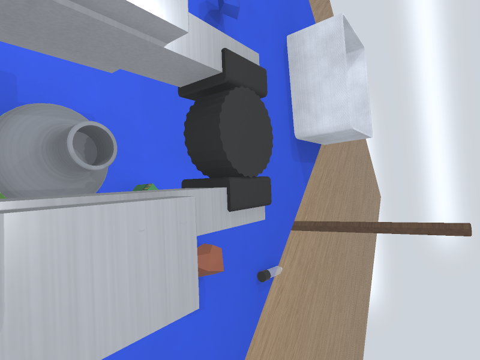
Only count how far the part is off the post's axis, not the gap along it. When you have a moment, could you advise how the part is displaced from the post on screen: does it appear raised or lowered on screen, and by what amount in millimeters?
Lowered, 7 mm
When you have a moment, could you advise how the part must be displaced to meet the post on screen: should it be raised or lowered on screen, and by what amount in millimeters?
Raised, 7 mm
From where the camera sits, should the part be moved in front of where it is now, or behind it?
in front
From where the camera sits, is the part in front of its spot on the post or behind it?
behind
